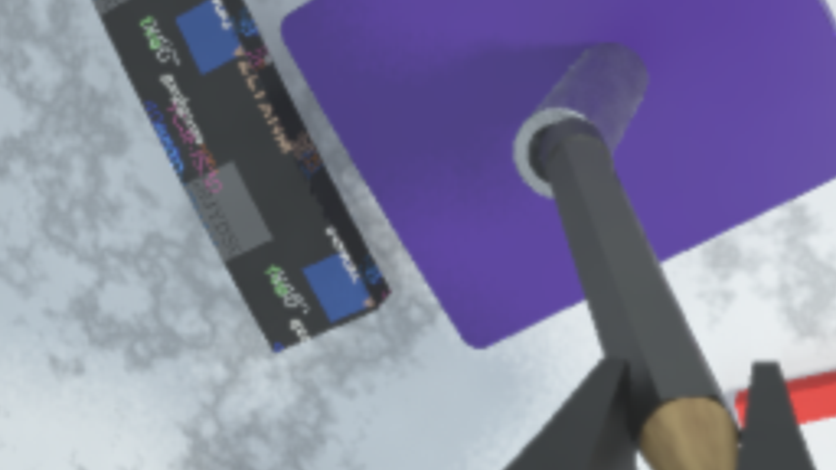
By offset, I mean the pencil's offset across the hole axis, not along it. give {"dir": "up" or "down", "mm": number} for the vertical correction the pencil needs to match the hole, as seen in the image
{"dir": "down", "mm": 3.9}
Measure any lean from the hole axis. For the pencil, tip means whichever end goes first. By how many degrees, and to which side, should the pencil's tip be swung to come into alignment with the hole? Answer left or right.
17 degrees, right
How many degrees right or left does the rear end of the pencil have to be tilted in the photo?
17° left.
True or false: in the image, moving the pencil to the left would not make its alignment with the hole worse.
True
